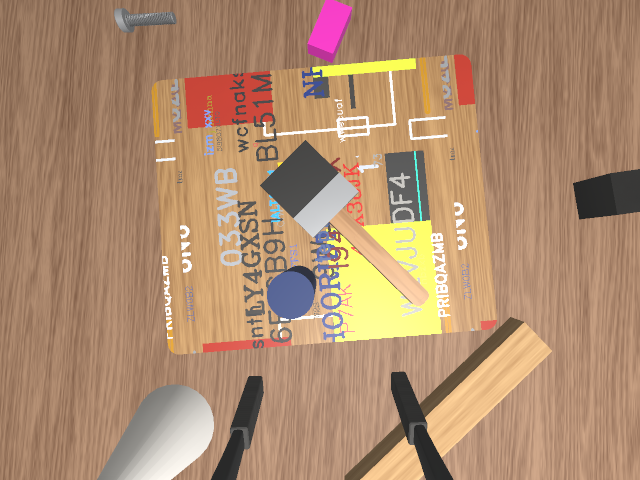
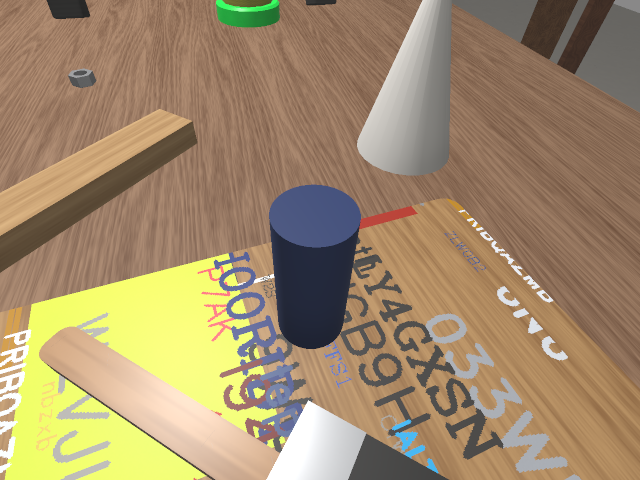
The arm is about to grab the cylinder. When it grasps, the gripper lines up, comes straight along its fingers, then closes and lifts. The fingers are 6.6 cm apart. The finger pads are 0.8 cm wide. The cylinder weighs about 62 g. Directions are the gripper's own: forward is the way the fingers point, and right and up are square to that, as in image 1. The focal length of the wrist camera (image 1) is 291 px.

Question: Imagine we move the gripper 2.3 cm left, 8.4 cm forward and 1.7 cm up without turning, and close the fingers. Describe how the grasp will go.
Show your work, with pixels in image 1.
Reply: Open fingertips: (252, 290) and (336, 287)
Their height above the table: 5.6 cm
Way in: clear.
The fingers overlap it by 2.1 cm from their tips.
Width at the pads: 3.3 cm
Once gripped, the pads press on it head-on.
Weight: about 62 g
Center of mass: (295, 288)
The pads can hold that.
Answer: It's held firmly, and lifts cleanly.

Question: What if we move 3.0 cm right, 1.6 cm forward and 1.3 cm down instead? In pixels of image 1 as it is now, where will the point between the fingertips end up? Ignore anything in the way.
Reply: (378, 381)

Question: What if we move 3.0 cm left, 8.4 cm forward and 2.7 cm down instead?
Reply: (288, 340)
